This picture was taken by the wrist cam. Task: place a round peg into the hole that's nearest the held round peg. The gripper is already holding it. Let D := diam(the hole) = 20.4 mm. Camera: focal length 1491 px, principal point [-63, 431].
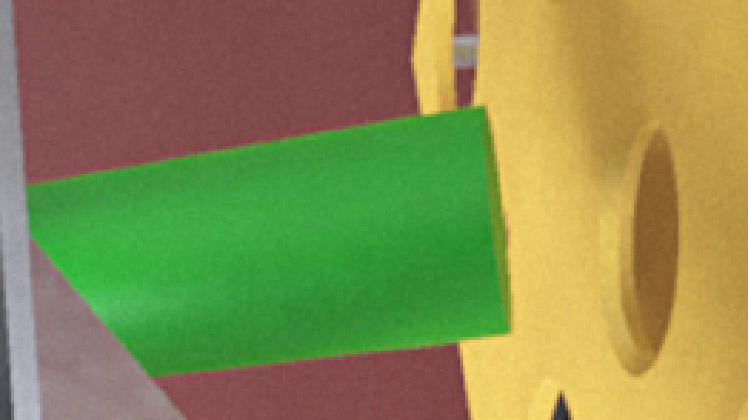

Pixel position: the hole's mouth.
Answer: [635, 242]
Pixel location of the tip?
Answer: [498, 220]
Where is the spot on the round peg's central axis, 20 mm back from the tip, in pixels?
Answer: [266, 254]
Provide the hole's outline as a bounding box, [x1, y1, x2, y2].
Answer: [602, 121, 673, 361]
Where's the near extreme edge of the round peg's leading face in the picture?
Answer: [491, 223]
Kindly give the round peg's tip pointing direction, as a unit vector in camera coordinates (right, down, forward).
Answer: [0.91, -0.10, -0.41]
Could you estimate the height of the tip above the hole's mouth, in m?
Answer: 0.0113
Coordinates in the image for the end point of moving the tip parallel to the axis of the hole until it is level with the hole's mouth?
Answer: [639, 214]
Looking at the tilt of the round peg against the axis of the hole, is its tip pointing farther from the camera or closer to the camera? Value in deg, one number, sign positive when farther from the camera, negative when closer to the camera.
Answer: -14
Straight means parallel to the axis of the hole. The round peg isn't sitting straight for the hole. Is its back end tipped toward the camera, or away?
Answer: Away
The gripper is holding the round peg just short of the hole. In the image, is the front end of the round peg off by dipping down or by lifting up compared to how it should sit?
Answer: up
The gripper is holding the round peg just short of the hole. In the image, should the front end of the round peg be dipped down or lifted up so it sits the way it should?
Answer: down
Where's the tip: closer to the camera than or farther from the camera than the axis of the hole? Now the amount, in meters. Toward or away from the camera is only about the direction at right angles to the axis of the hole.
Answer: 0.0009 m closer
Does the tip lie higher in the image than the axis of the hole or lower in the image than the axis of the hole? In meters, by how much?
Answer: 0.0023 m higher
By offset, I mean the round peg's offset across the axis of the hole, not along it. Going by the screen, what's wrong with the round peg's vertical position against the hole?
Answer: It's high
